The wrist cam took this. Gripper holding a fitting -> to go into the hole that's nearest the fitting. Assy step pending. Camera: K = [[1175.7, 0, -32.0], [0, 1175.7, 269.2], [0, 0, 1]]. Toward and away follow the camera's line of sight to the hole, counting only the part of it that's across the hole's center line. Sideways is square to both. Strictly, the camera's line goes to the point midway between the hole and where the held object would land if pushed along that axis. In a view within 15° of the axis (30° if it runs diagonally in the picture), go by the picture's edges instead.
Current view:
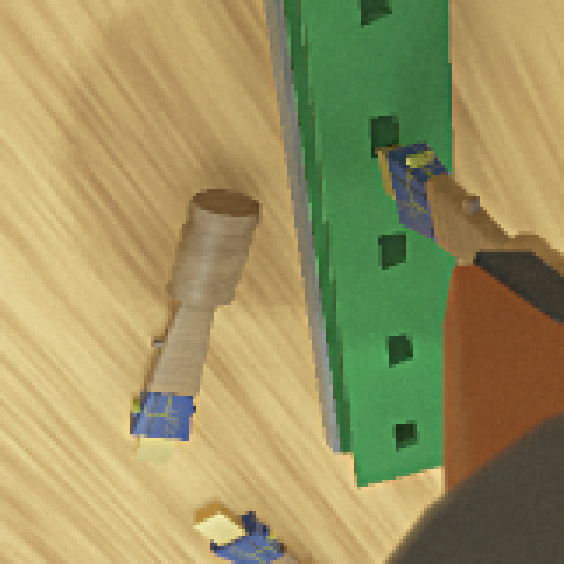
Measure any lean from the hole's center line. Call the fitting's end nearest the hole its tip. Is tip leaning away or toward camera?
away

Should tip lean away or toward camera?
toward

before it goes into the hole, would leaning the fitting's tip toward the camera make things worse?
no

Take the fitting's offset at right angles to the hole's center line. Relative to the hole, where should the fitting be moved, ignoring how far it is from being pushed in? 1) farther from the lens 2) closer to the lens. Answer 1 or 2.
2
